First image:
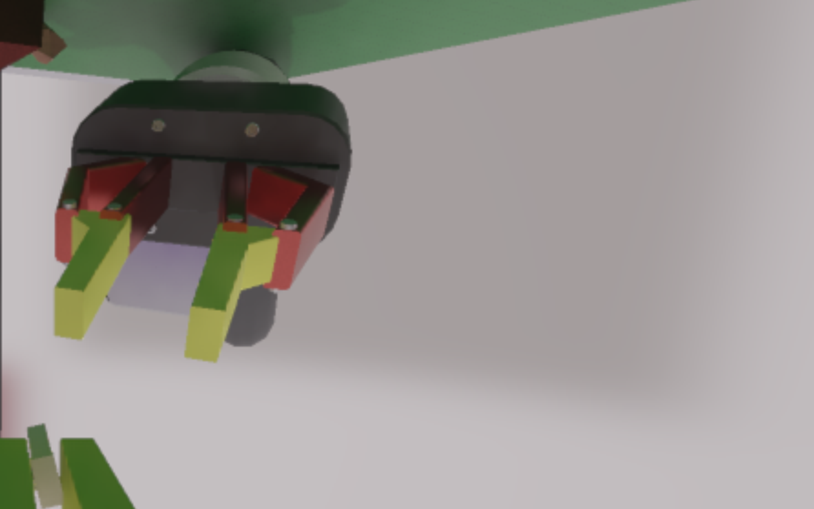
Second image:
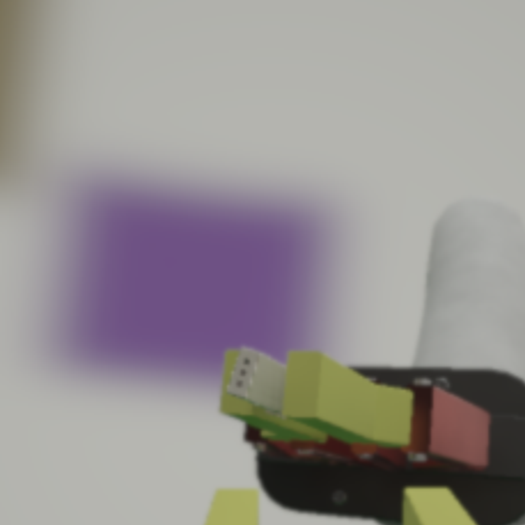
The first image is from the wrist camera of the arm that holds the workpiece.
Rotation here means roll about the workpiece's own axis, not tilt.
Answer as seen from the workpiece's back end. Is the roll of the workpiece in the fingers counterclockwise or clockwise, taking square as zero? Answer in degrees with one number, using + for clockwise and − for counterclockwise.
-13.6
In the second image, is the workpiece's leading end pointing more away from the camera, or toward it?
Toward
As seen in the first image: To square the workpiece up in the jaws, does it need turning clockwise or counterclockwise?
Clockwise
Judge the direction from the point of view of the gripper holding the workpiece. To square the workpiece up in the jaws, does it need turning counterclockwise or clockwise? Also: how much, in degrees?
13.6° clockwise
